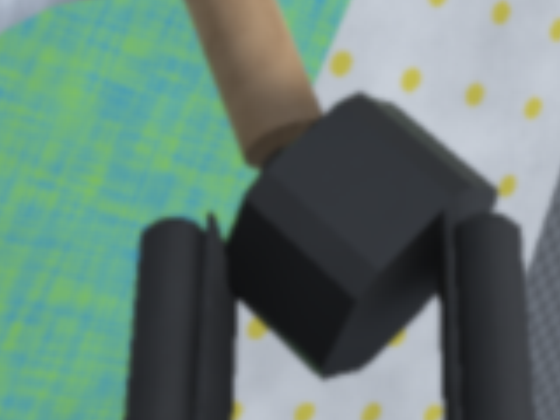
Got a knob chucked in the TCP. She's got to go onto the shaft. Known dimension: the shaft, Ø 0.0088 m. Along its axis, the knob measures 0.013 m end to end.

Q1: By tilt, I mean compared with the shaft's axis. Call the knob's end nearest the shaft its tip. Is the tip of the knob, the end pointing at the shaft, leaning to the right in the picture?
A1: No

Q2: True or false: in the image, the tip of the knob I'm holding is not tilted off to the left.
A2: False

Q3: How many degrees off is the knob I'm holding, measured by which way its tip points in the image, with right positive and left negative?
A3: -25°

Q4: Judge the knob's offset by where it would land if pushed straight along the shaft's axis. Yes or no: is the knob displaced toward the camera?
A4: Yes

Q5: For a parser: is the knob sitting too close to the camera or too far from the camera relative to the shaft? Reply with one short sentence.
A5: It is too close to the camera.
